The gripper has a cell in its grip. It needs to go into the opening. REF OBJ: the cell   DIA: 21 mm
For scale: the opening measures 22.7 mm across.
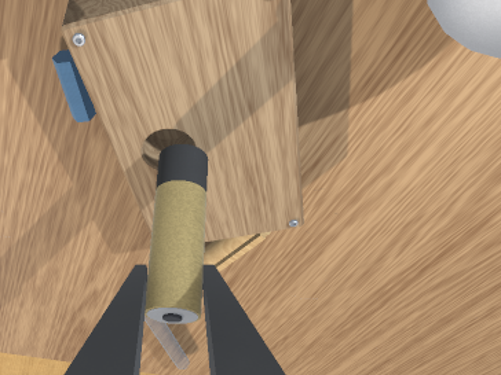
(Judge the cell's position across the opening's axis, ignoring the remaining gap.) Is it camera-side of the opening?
Yes.
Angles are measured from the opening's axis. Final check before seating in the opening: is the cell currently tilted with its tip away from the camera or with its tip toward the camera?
It is tilted with its tip 14° toward the camera.
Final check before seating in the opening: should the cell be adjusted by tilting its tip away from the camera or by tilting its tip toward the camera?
It should be adjusted by tilting its tip 14° away from the camera.
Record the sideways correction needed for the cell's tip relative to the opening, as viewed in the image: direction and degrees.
Left, 5°
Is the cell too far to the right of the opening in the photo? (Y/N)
Y
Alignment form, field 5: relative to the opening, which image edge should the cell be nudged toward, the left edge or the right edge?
Left edge
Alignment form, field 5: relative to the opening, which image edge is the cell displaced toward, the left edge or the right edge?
Right edge
